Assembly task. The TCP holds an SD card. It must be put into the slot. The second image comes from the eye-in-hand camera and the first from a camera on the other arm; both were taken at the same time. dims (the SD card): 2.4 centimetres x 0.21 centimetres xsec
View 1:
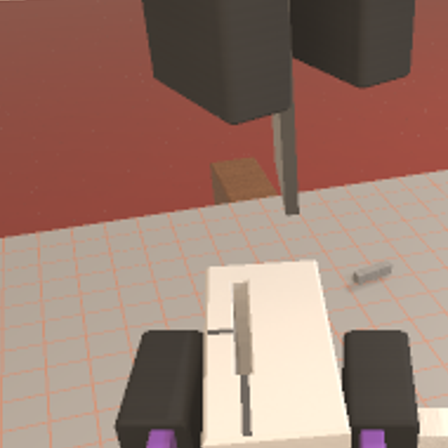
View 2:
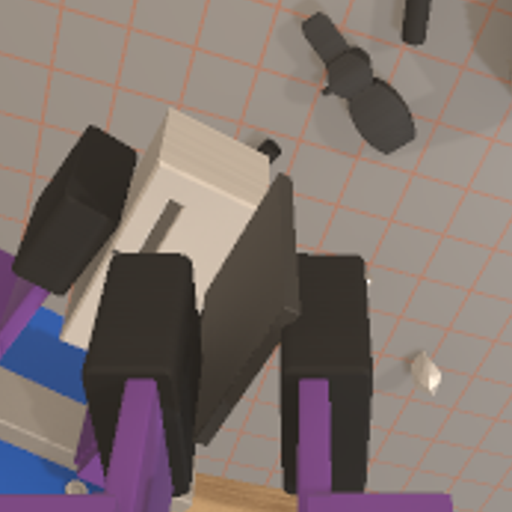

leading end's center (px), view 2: (246,237)
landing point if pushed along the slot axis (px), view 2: (249,190)
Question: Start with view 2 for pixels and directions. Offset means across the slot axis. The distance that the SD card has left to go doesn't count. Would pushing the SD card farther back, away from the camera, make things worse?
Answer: No
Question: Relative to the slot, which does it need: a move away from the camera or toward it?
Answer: away
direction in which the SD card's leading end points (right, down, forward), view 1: [0.02, 0.81, 0.59]
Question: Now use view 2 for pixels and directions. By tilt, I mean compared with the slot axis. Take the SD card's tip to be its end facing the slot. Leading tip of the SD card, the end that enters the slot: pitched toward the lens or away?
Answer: Away
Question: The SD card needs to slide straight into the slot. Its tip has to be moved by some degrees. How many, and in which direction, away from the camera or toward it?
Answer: 4.1 degrees, toward the camera.
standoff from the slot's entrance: 12.6 mm
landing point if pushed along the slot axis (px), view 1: (289,253)
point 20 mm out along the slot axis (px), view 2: (128,337)
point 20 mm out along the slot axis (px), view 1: (229,204)
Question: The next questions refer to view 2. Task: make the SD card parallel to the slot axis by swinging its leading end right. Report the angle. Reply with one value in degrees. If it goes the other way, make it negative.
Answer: 1.1
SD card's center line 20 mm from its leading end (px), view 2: (244,320)
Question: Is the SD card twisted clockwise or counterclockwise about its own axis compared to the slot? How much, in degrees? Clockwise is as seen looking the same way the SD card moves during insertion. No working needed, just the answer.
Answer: 0.6° counterclockwise
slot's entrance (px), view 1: (241,323)
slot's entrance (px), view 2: (145,256)
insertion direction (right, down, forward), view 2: [-0.02, -0.65, 0.76]
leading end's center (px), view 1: (286,186)
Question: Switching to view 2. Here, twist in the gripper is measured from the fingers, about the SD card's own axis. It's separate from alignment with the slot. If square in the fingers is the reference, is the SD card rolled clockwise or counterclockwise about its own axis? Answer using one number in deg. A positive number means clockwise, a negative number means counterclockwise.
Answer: 29.8
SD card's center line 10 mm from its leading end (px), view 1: (282,125)
